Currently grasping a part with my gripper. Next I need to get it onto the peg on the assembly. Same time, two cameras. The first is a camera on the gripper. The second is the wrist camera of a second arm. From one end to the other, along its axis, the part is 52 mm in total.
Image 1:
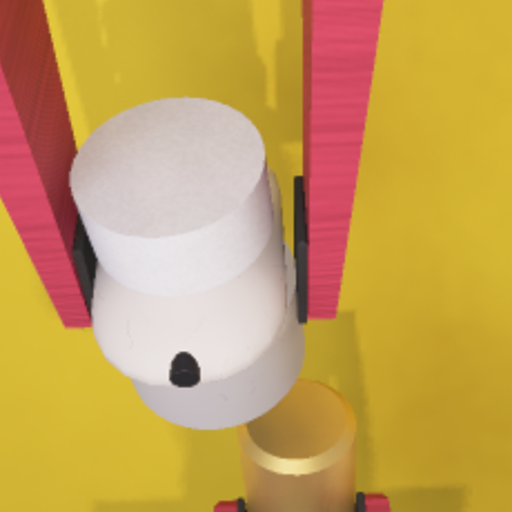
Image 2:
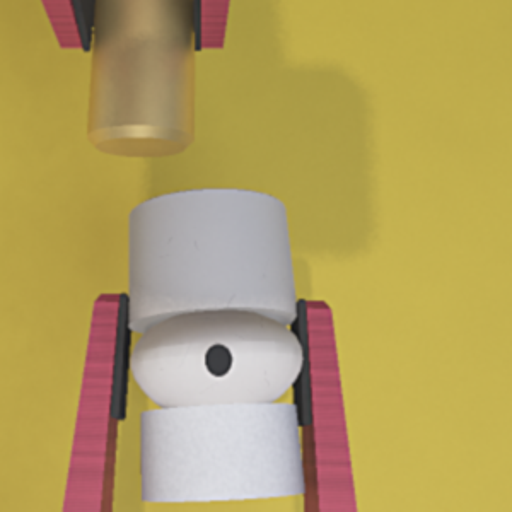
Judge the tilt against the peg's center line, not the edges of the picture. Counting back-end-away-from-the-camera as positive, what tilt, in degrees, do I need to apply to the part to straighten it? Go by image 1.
9 degrees
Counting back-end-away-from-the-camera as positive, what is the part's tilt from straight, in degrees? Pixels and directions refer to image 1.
-9 degrees
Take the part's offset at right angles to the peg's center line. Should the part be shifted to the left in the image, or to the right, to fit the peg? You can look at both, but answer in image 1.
It should be shifted to the right.
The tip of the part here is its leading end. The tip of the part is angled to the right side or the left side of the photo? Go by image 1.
It is angled to the right side.
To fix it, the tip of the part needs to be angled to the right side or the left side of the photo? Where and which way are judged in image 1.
It needs to be angled to the left side.
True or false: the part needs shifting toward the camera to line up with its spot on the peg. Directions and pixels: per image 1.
True
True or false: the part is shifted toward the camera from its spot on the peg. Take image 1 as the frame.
False
